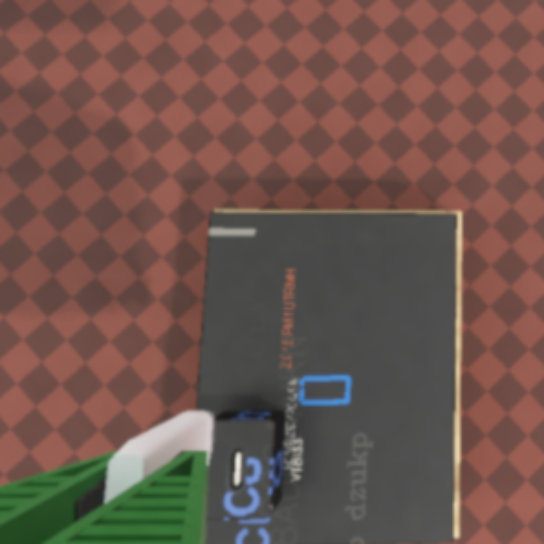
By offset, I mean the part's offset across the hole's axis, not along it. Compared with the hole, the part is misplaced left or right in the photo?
Right
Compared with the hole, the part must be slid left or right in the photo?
Left
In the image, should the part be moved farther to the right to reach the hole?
No
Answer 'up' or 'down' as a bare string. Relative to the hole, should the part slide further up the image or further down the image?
down
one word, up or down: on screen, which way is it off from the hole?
up
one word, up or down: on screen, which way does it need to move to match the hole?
down
